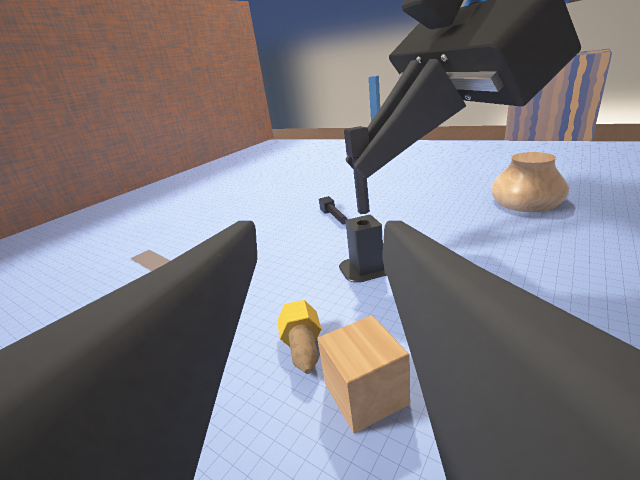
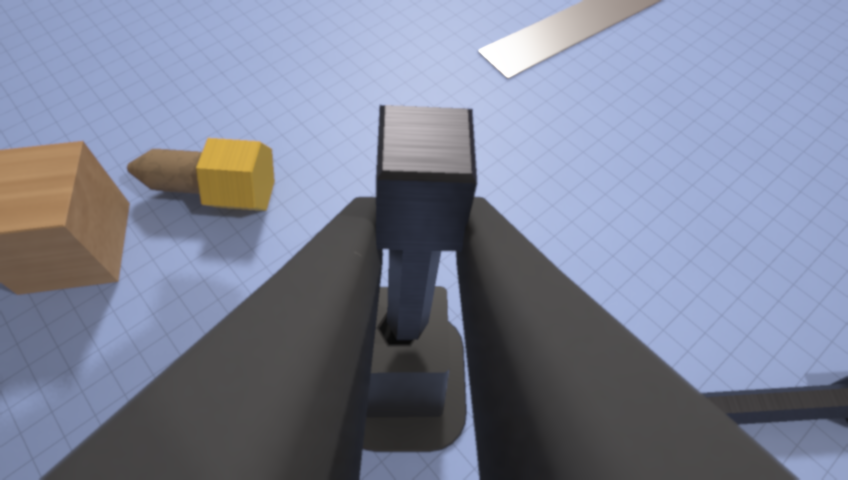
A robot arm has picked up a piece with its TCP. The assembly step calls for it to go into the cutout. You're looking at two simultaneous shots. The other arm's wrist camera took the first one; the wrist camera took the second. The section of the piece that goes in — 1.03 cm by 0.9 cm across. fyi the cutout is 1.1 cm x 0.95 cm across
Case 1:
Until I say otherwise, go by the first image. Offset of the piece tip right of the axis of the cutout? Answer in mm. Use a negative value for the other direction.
+1
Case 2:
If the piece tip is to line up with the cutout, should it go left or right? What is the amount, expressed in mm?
1 mm left
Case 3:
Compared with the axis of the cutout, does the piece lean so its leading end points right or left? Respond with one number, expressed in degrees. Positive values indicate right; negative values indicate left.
+1
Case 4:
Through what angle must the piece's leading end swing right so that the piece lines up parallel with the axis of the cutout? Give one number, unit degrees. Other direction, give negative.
-1
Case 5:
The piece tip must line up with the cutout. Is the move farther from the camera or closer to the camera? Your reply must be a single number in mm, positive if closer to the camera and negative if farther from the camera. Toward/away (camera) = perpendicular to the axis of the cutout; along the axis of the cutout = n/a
+3
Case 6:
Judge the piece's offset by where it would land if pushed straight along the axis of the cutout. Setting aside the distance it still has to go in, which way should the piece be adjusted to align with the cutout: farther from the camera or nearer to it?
Nearer
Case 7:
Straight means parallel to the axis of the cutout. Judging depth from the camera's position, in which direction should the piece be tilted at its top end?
Toward the camera's position
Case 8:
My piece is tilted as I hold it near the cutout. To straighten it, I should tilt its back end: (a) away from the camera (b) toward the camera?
b
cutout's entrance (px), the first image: [363, 222]
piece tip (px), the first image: [363, 212]
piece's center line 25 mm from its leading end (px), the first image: [361, 183]
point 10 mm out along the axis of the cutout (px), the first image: [362, 211]
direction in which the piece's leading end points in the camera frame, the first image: [0.14, 0.90, 0.40]
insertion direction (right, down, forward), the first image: [0.13, 0.88, 0.46]
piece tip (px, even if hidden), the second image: [407, 323]
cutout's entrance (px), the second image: [399, 327]
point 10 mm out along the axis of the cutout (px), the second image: [398, 311]
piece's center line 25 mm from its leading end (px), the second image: [412, 277]
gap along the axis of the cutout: 8 mm
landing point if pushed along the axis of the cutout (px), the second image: [408, 335]
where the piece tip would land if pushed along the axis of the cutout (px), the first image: [364, 220]
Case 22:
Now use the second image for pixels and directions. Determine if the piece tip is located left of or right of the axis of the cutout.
right
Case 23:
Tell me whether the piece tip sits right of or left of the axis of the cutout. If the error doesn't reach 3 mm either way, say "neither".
neither
